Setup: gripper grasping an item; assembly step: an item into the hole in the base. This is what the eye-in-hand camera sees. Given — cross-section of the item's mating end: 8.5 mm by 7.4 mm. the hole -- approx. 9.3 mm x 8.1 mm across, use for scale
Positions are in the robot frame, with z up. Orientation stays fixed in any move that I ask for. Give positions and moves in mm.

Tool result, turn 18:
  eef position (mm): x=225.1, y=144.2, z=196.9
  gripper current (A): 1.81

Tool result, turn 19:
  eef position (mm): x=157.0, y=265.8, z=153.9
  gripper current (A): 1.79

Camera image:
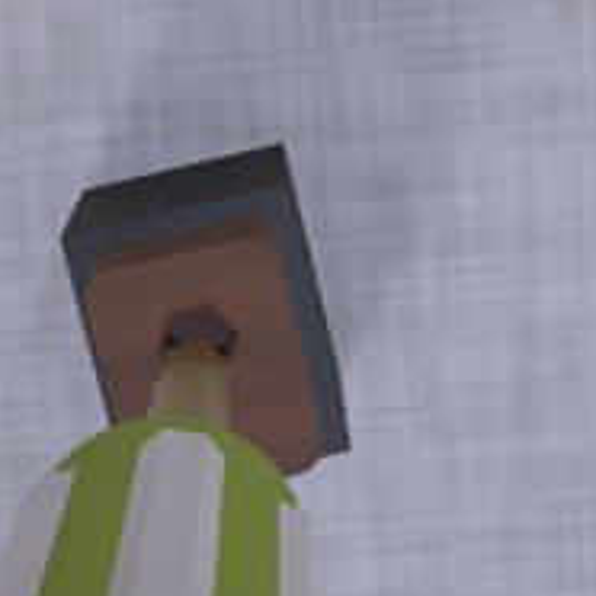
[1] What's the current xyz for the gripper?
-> x=157.0, y=265.8, z=153.9
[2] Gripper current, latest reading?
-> 1.79 A
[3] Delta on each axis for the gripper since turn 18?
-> x=-68.1, y=121.6, z=-43.0
